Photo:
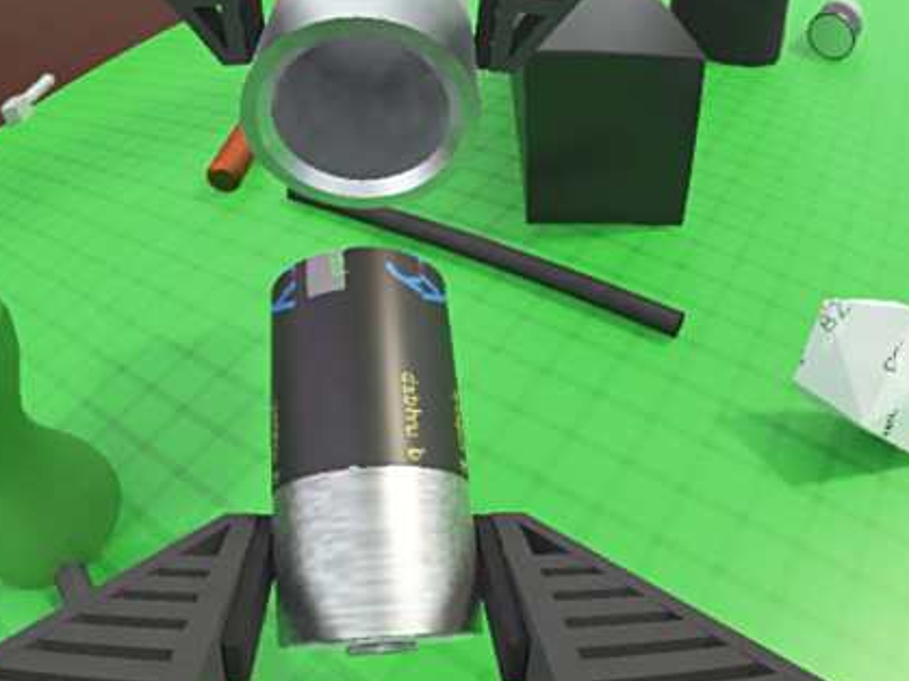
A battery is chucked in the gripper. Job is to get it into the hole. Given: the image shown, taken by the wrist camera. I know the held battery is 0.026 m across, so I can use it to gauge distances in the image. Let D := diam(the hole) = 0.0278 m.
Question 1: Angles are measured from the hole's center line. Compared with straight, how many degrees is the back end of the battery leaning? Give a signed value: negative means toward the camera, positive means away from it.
+8°
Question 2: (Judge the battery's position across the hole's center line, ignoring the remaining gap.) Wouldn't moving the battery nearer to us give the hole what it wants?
Yes
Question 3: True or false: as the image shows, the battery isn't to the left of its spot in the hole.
True
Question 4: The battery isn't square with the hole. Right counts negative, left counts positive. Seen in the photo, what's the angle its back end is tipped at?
-8°
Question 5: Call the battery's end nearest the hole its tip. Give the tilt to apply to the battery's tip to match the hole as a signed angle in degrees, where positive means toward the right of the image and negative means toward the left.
+8°
